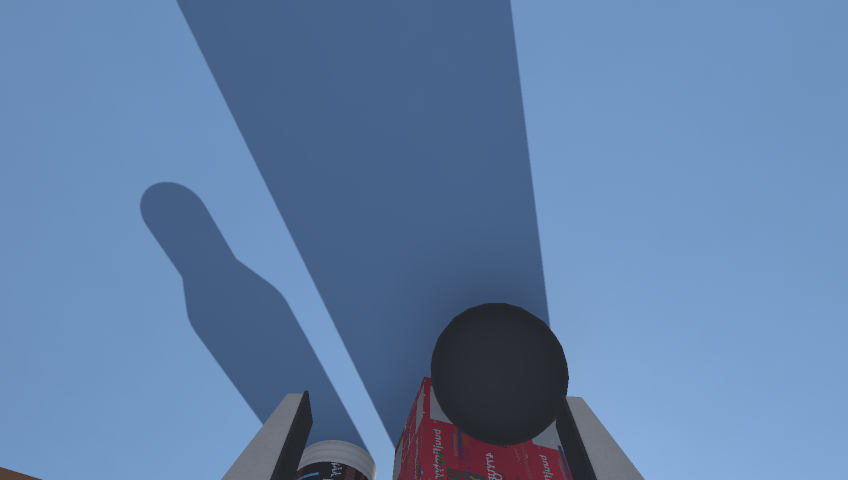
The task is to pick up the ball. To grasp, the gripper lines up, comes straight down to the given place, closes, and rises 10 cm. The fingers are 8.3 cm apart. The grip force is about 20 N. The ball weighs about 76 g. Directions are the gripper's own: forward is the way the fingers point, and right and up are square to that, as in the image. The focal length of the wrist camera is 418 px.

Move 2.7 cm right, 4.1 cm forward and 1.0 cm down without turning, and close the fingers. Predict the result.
It's held firmly, and lifts cleanly.

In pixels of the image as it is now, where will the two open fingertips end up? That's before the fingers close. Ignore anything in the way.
(400, 352) and (591, 354)

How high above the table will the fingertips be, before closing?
3.8 cm
